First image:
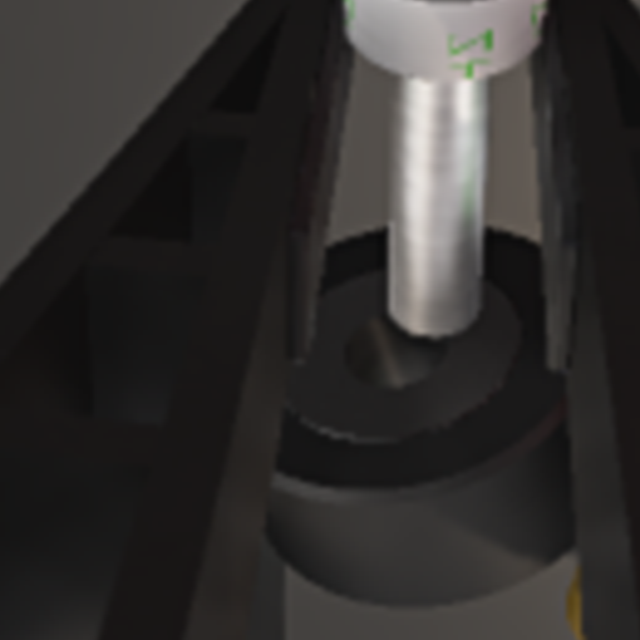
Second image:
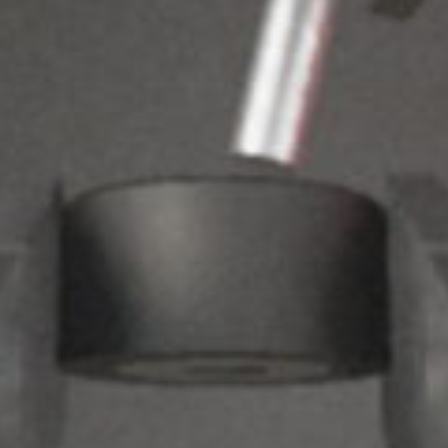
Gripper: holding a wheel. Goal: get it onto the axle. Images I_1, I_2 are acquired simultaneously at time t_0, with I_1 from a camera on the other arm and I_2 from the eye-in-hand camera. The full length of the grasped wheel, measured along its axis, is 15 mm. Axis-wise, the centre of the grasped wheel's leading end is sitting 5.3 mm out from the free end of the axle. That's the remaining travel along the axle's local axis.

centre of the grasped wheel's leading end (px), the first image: (397, 347)
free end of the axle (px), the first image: (434, 305)
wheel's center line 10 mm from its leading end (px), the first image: (424, 423)
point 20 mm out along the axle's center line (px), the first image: (427, 459)
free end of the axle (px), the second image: (263, 163)
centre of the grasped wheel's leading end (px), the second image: (224, 208)
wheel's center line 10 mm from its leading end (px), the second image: (224, 312)
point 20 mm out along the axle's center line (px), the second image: (216, 364)
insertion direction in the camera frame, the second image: [0.23, -0.92, 0.31]
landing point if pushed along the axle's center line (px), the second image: (236, 156)
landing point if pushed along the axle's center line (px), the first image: (397, 303)
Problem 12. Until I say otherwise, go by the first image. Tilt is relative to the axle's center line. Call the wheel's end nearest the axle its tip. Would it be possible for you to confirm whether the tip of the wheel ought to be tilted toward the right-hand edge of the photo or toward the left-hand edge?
It ought to be tilted toward the right-hand edge.
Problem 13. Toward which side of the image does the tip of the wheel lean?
Left
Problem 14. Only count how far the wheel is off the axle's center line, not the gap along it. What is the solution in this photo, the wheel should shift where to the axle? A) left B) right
B
